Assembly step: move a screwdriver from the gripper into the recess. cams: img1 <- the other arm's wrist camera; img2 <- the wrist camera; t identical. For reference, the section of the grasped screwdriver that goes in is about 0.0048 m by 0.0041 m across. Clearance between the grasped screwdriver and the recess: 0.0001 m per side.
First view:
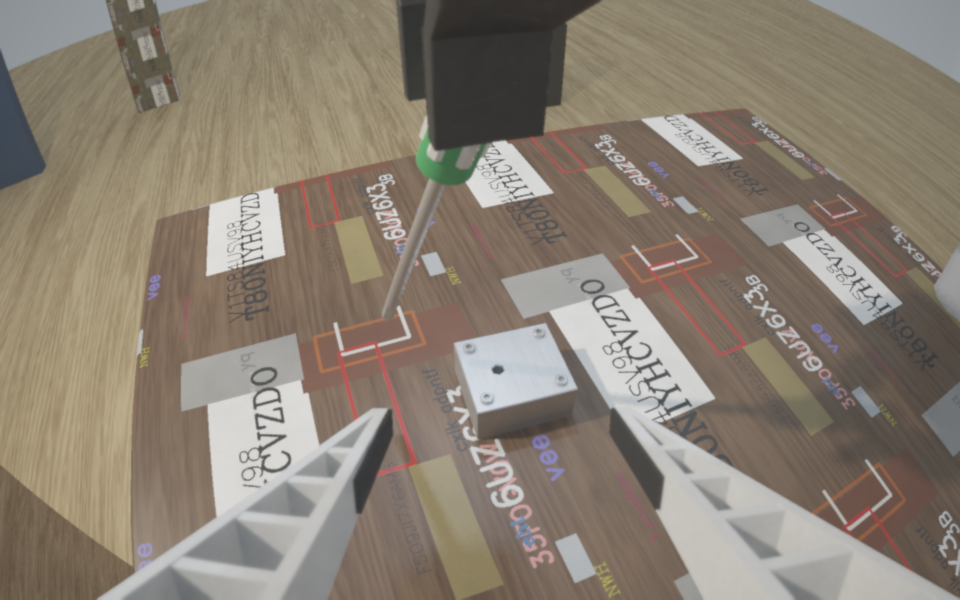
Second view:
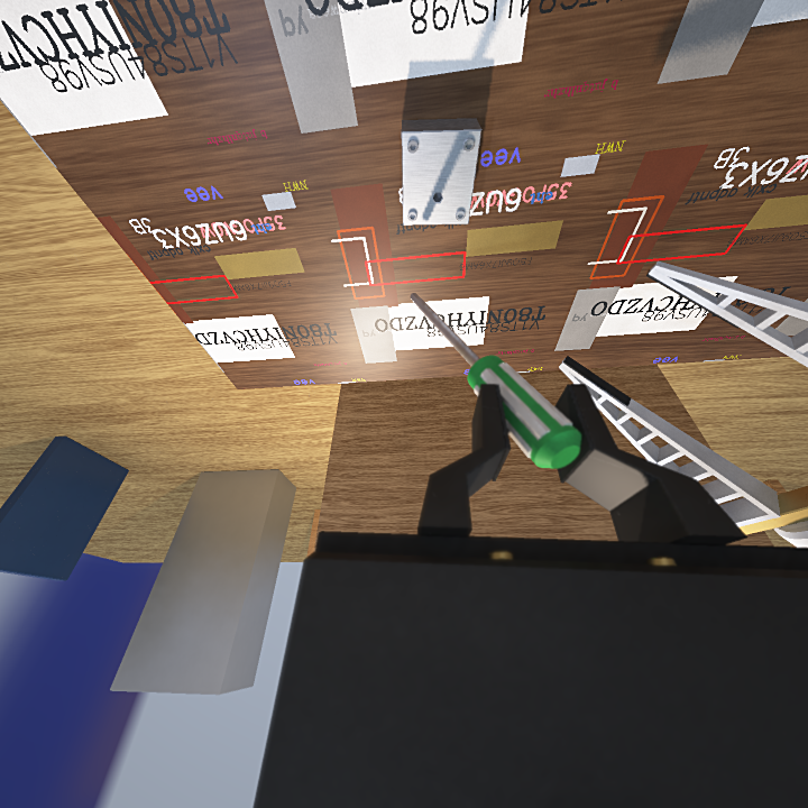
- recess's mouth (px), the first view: (497, 369)
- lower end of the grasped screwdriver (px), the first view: (387, 315)
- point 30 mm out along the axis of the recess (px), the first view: (499, 320)
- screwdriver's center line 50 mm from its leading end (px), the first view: (415, 240)
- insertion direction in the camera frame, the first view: [0.00, 0.70, 0.71]
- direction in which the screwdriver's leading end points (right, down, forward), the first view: [-0.31, 0.48, 0.82]
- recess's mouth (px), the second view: (437, 198)
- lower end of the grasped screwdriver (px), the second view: (413, 296)
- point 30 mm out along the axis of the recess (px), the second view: (441, 223)
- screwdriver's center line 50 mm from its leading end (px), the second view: (448, 333)
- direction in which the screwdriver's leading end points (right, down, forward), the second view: [-0.30, -0.60, 0.75]
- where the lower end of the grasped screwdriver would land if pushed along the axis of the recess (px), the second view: (413, 267)
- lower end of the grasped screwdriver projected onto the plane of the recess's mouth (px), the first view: (396, 365)
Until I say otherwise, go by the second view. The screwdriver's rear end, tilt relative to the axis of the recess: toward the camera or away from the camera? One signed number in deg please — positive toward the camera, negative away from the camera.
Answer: 12
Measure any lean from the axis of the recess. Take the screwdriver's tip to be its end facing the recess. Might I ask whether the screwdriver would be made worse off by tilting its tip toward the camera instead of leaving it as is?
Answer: No
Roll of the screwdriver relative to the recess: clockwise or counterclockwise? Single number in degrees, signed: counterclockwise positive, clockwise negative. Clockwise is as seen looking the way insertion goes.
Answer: 1
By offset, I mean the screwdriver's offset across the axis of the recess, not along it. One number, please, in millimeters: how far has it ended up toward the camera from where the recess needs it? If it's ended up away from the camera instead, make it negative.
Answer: -38.6 mm
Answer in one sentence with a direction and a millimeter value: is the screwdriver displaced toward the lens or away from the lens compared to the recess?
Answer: It is displaced 38.6 mm away from the lens.
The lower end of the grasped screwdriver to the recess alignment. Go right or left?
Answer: right
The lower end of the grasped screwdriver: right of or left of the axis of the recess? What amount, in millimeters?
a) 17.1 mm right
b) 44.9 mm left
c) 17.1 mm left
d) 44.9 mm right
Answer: c
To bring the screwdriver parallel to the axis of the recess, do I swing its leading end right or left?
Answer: right
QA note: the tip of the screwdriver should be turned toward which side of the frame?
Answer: Right
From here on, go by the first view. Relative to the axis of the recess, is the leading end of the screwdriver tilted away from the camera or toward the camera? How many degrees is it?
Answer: away, 16 degrees
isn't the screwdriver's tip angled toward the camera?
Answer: no
